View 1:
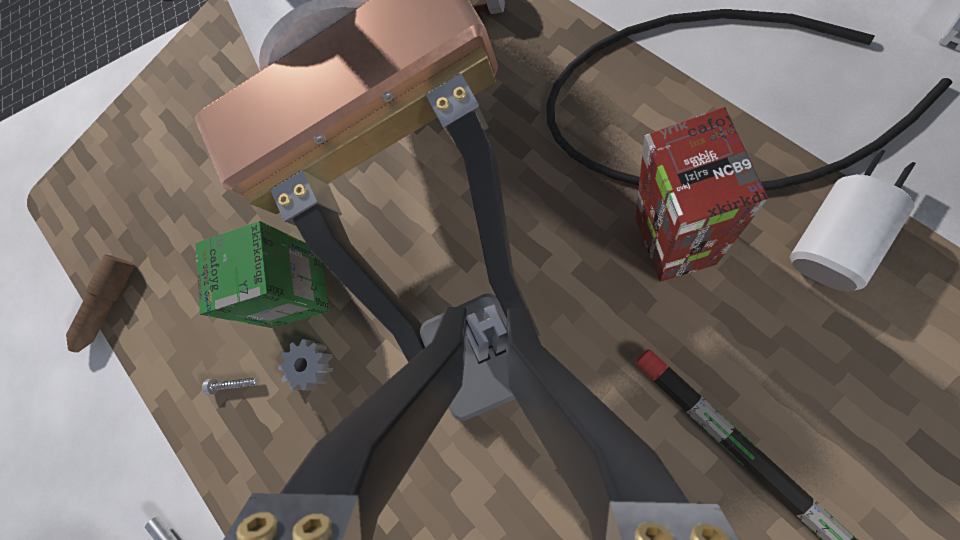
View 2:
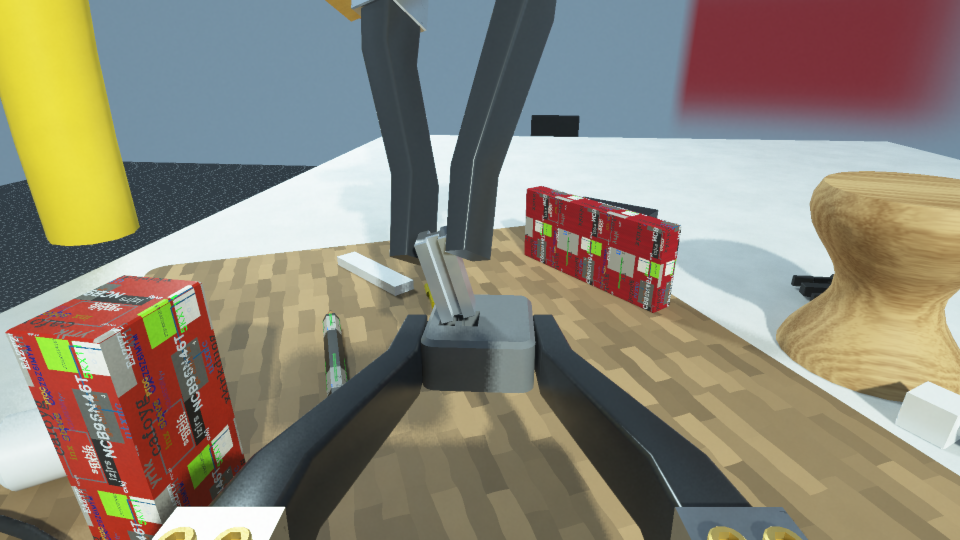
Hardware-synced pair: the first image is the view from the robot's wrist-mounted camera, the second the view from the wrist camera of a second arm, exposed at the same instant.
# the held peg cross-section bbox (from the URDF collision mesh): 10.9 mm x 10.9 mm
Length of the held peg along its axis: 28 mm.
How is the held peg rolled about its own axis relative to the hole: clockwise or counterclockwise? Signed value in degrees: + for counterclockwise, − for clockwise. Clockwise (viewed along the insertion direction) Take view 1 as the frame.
3
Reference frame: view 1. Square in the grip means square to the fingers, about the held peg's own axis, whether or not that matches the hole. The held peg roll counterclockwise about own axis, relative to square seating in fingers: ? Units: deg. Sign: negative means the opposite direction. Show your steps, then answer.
Across its tip, its midline runs from (472, 348) to (499, 336)
Square in the fingers, that would run from (471, 342) to (500, 342)
So it's rolled about 26° counterclockwise
Final answer: 26
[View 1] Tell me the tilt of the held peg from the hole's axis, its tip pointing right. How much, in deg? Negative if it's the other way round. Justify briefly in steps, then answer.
Tip at (486, 342)
20 mm back along its center line: (486, 330)
If it were straight, that would be at (473, 341)
The difference has a component of 11.9 px right
At about 2.88 px/mm, that's 11.9 / 2.88 = 4.1 mm
Its rear end leans asin(4.1 / 20) = 12° that way, so its tip points left
Final answer: -12
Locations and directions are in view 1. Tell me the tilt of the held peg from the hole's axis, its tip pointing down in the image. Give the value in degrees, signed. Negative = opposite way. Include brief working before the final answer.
Tip at (486, 342)
20 mm back along its center line: (486, 330)
If it were straight, that would be at (473, 341)
The difference has a component of 11.5 px up in the image
At about 2.97 px/mm, that's 11.5 / 2.97 = 3.9 mm
Its rear end leans asin(3.9 / 20) = 11° that way, so its tip points down in the image
Final answer: 11
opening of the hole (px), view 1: (486, 342)
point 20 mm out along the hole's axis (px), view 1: (474, 341)
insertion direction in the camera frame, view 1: [0.22, 0.15, 0.96]
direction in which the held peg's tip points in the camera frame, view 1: [0.01, 0.35, 0.94]
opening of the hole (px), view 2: (459, 318)
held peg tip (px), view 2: (459, 312)
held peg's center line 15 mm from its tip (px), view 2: (445, 271)
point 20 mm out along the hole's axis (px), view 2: (459, 258)
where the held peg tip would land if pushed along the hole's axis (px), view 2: (459, 317)
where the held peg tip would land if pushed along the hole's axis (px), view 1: (487, 342)
